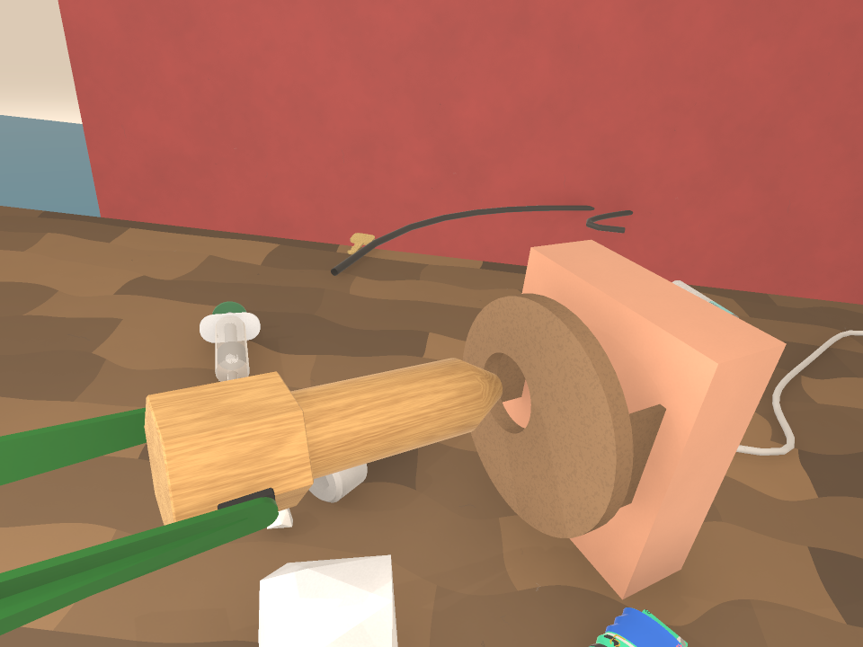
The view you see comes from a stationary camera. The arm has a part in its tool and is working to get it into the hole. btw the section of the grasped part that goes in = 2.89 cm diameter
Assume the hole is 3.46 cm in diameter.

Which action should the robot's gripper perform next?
Tilt the part's back end 6.0° away from the camera, pivoting on its leading end. Shift the part 3.8 mm down in the image and 10.2 mm away from the camera. Then guide it straight in.
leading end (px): x=493, y=386
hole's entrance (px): x=505, y=393
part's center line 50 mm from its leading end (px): x=383, y=414
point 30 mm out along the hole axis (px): x=443, y=409
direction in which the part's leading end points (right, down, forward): [0.83, -0.14, 0.54]
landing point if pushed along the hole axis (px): x=516, y=380
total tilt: 6.0°
